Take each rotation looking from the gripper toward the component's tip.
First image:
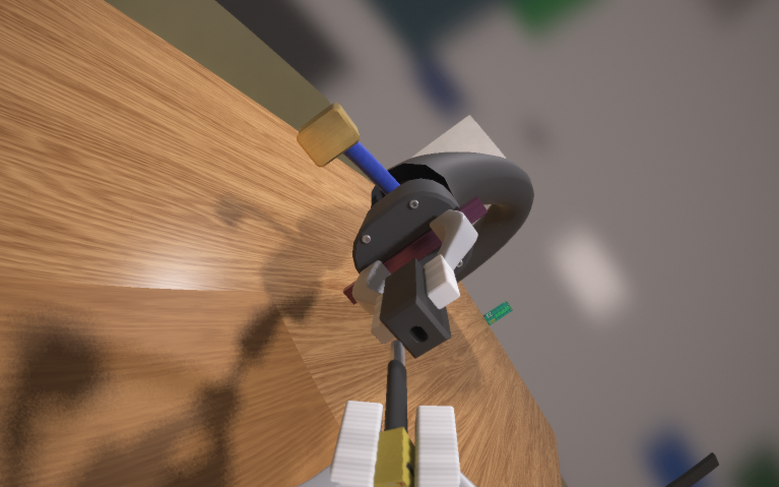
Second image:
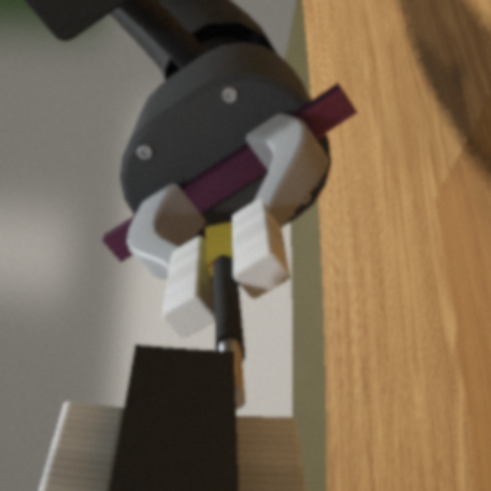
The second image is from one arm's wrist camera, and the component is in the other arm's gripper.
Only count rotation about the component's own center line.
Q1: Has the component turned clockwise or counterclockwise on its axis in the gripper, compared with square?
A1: Counterclockwise
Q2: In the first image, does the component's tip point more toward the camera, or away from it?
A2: Away
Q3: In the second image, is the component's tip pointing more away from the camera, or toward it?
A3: Toward
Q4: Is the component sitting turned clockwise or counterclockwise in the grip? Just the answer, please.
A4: Counterclockwise
